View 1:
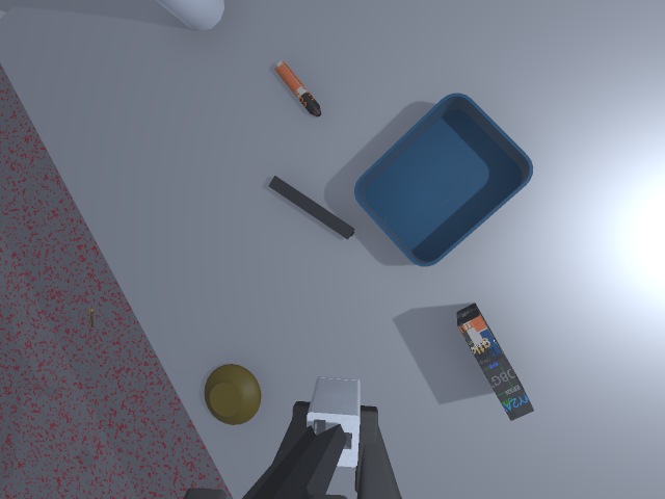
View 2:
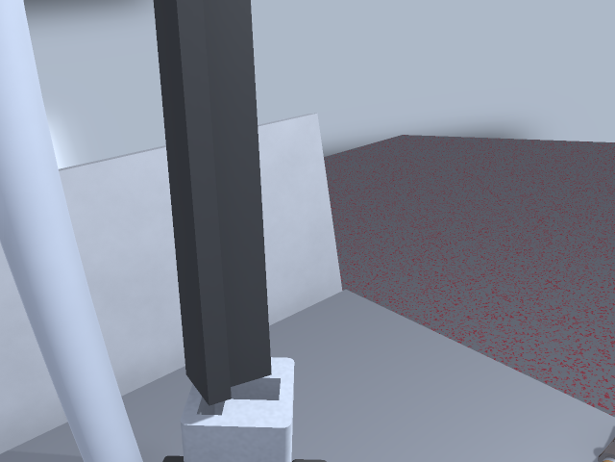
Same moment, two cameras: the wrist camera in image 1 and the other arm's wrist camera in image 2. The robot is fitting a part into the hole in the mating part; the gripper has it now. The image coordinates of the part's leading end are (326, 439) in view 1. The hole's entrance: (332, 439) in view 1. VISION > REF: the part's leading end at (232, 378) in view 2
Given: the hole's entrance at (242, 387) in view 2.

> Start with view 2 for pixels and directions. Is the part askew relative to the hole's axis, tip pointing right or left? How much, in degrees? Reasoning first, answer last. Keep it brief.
Tip at (232, 378)
50 mm back along its center line: (208, 43)
If it were straight, that would be at (221, 31)
The difference has a component of 15.3 px left
At about 7.94 px/mm, that's 15.3 / 7.94 = 1.9 mm
Its back end leans asin(1.9 / 50) = 2° that way, so its tip points right
=> Right, 2°

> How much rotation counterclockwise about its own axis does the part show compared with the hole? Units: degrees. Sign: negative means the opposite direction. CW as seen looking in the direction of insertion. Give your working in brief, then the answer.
Across its tip, its midline runs from (196, 389) to (265, 369)
Matched to the hole, that would run from (196, 380) to (268, 377)
So it's rolled about 31° counterclockwise
=> 31

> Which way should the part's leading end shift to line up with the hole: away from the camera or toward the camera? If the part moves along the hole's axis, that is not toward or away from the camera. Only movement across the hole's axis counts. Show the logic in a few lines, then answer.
View 2: tip at (232, 378), hole at (242, 387)
View 1: tip at (326, 439), hole at (332, 439)
Let g be the gap along the axis, d the offset away from view 2's camera, and s the offset to the right in view 2
s ≈ -1.5 mm
In view 2 it looks 1.5 mm out along the axis: 0.77 g + 0.64 d + 0.01 s = 1.5
In view 1 it looks 0.2 mm out along the axis: 0.42 g - 0.89 d - 0.21 s = 0.2
Solving: g = 1.3 mm, d = 0.8 mm
=> Toward

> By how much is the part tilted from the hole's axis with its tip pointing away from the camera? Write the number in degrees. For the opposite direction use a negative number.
-13
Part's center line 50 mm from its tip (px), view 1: (294, 495)
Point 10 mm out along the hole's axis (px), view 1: (330, 455)
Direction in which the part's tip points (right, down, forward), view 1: [0.11, 0.16, 0.98]
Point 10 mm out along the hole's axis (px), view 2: (241, 333)
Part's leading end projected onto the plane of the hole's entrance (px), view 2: (232, 385)
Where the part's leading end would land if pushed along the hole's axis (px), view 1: (326, 437)

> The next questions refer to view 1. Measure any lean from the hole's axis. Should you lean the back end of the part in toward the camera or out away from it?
away
